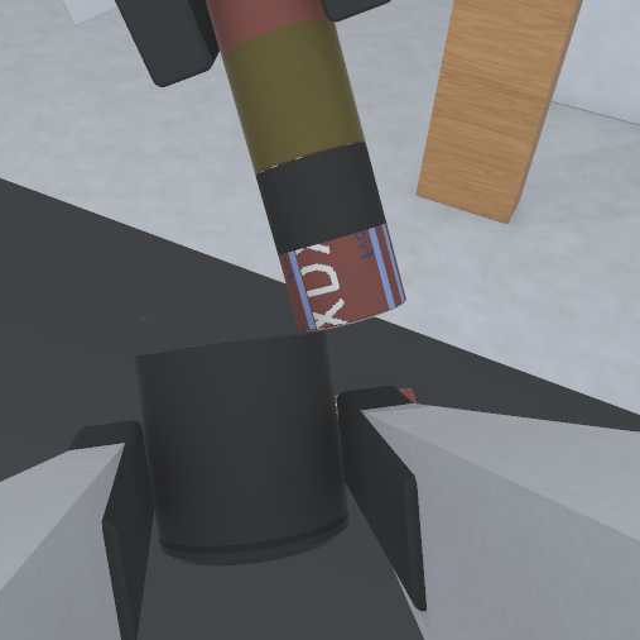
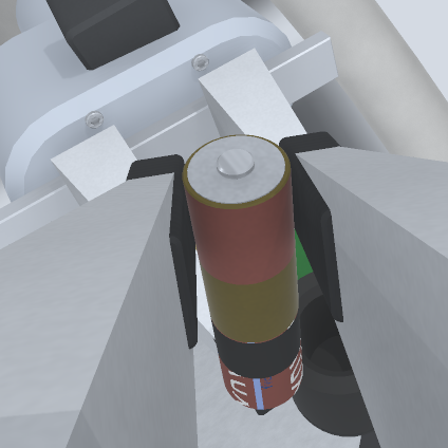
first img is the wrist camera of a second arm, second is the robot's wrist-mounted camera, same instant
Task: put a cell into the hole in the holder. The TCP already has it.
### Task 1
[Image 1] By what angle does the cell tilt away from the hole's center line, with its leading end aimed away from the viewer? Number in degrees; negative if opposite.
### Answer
6
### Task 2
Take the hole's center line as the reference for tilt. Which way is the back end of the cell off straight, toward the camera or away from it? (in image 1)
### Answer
Toward the camera, by 6°.
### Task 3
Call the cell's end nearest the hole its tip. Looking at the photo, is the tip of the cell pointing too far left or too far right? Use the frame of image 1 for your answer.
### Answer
It's pointing too far right.
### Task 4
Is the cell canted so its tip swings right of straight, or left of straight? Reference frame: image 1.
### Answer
Right
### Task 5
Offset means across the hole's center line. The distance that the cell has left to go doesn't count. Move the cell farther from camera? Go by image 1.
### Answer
No
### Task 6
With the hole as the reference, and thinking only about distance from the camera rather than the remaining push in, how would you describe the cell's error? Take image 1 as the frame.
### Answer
Further from the camera than the target
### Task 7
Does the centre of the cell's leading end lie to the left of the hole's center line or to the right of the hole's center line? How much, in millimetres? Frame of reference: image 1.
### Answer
Right, 16 mm
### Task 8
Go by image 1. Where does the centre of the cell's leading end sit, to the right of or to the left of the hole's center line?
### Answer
Right
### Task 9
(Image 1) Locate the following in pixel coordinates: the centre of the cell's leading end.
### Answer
(352, 316)
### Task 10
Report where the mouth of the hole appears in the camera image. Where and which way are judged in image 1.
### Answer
(230, 342)
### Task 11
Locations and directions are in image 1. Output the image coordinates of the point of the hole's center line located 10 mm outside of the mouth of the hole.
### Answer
(219, 264)
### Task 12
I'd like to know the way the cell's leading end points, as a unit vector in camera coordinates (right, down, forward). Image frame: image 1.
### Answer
[0.28, 0.95, 0.17]
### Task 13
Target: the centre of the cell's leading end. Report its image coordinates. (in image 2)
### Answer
(262, 372)
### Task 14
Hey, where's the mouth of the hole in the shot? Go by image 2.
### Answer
(337, 326)
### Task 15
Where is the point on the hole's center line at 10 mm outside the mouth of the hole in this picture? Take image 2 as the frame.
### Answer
(333, 302)
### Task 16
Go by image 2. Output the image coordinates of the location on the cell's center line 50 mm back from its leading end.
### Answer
(236, 167)
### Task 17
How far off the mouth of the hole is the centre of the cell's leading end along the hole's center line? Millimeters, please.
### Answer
1 mm
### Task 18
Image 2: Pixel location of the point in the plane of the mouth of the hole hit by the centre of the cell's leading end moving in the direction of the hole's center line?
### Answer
(264, 375)
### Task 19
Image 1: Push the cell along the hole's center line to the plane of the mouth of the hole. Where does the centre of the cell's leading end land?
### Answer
(354, 327)
